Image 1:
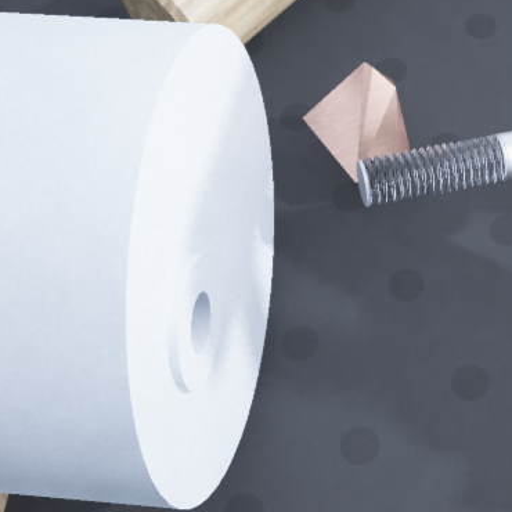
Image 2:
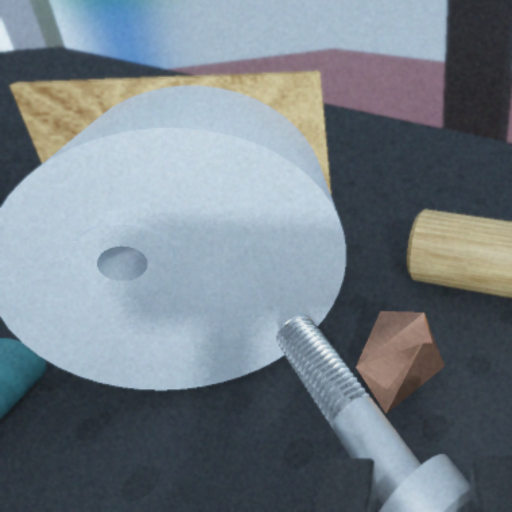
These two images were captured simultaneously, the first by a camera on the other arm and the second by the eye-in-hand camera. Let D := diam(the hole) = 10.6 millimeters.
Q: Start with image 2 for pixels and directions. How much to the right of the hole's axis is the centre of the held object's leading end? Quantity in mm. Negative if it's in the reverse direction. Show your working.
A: Tip at (293, 329), hole at (122, 264)
Gap along the axis ≈ 21.0 mm
Pushed straight in, it lands at (288, 281)
Its miss has a component of 166.3 px to the right
Scale that way ≈ 4.02 px/mm
Offset = 166.3 / 4.02 = 41.4 mm
=> 41.4
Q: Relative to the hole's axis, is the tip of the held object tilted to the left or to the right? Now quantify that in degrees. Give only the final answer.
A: 21° left
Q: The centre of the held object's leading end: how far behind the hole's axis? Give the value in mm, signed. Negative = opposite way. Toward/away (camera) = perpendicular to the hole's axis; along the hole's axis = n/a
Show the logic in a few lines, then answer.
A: Image 2: tip at (293, 329), hole at (122, 264)
Image 1: tip at (361, 183), hole at (201, 323)
Let g be the gap along the axis, d the offset away from image 2's camera, and s the offset to the right in image 2
s ≈ 41.4 mm
In image 2 it looks 5.9 mm out along the axis: 0.58 g + 0.79 d - 0.22 s = 5.9
In image 1 it looks 28.5 mm out along the axis: 0.96 g + 0.23 d + 0.18 s = 28.5
Solving: g = 21.1 mm, d = 3.5 mm
=> 3.5
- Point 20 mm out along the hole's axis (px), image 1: (319, 332)
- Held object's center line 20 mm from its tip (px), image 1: (457, 165)
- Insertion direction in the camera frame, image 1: [-1.00, -0.07, 0.06]
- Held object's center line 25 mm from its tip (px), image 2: (344, 401)
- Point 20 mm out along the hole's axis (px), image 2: (97, 316)
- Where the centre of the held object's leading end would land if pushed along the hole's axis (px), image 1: (257, 176)
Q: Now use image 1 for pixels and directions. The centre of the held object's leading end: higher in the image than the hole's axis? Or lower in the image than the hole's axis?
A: Higher
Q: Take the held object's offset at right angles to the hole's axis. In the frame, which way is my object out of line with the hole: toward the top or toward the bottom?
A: top
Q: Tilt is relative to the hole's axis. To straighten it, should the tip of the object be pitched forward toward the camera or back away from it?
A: The tip should be pitched back away from the camera.
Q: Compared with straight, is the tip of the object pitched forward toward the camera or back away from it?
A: The tip is pitched forward toward the camera.
